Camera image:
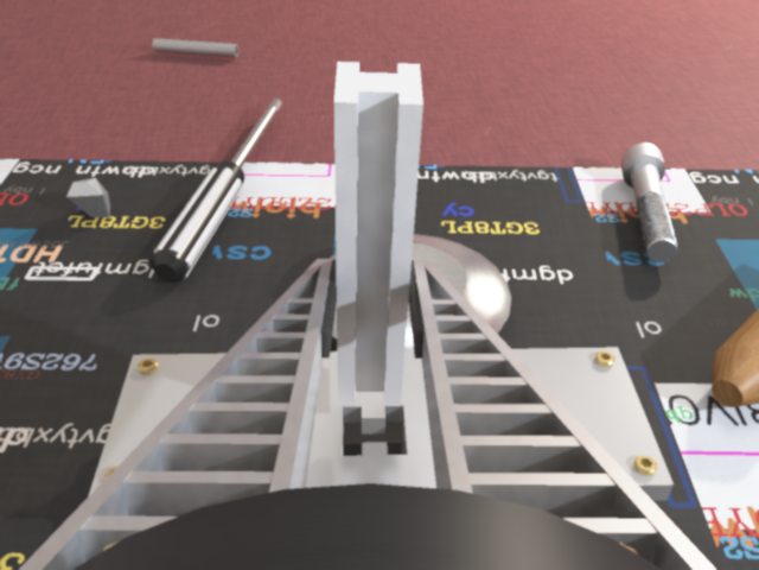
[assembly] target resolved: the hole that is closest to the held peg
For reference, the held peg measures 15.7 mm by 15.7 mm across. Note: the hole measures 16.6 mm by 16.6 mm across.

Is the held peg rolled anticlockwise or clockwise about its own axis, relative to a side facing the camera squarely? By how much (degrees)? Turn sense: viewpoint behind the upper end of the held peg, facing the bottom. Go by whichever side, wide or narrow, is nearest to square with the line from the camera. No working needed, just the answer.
1° anticlockwise
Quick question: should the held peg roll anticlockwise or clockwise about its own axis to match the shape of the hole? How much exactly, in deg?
2° anticlockwise
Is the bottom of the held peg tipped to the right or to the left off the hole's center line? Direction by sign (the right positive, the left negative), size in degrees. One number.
-1
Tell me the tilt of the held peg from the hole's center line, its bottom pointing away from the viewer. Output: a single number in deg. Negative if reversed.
3
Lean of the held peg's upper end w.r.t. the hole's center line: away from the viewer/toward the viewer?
Toward
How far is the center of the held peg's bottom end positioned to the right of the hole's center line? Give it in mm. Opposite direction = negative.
-1.3
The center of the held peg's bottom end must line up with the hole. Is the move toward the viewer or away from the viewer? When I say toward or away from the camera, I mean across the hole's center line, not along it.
Toward
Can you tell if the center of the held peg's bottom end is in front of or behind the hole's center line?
Behind
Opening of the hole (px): (374, 430)
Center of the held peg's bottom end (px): (369, 380)
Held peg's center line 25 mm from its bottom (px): (371, 311)
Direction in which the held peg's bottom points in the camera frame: [-0.03, 0.74, 0.67]
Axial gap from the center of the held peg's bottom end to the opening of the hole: 13.5 mm
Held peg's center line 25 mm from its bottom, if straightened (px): (369, 306)
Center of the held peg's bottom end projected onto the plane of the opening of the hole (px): (369, 415)
